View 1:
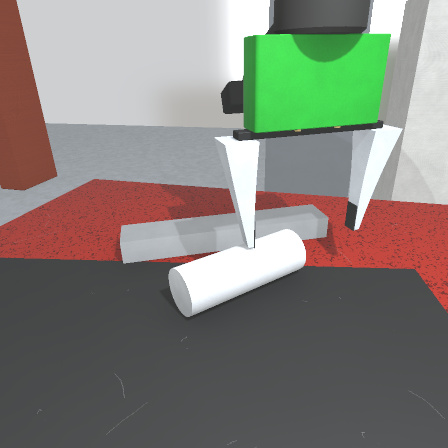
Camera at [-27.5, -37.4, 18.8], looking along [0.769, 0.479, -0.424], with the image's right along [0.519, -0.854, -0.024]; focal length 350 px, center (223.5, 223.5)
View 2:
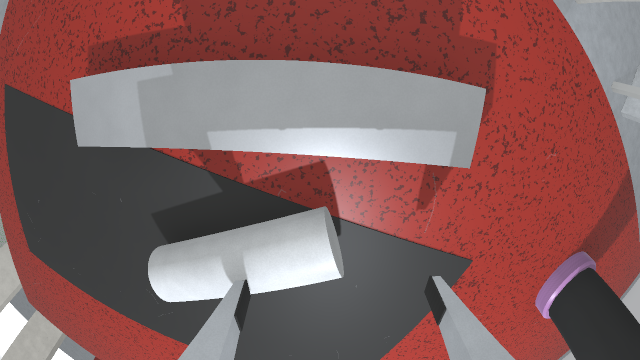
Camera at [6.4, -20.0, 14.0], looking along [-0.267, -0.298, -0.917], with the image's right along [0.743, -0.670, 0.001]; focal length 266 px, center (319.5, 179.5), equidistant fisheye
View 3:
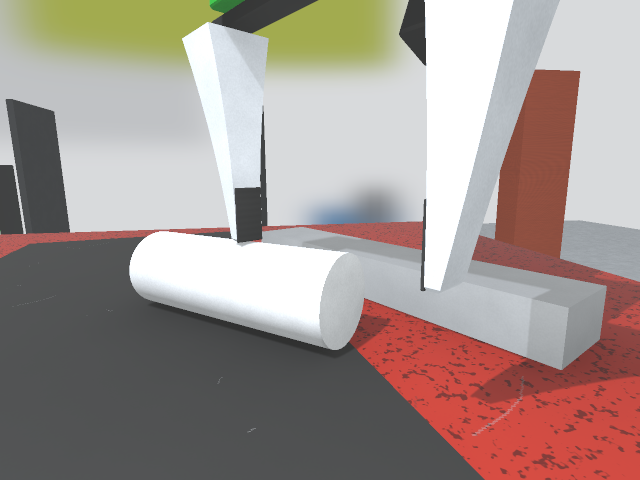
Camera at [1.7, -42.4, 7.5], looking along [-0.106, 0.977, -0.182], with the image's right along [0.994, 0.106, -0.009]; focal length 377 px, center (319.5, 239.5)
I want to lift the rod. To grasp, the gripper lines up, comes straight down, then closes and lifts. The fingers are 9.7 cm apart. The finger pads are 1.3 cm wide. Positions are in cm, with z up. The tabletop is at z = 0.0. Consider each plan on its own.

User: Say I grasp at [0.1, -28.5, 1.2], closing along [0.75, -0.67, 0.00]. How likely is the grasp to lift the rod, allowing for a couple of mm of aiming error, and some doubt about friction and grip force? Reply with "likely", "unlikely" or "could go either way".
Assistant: unlikely

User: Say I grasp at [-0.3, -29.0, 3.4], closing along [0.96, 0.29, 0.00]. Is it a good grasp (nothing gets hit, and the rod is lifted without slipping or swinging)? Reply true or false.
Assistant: false

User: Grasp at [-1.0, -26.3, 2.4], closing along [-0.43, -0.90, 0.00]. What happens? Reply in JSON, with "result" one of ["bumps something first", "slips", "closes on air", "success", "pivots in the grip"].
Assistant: {"result": "success"}

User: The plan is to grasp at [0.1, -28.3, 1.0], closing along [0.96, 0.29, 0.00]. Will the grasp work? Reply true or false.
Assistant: false

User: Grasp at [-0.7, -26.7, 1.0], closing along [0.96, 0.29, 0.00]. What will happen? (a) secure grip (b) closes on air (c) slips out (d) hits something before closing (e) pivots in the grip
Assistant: c

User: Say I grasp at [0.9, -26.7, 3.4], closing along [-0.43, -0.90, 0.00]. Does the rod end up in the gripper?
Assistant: No

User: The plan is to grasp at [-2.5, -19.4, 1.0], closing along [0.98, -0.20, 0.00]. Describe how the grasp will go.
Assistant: A finger hits the steel bar on the way in.
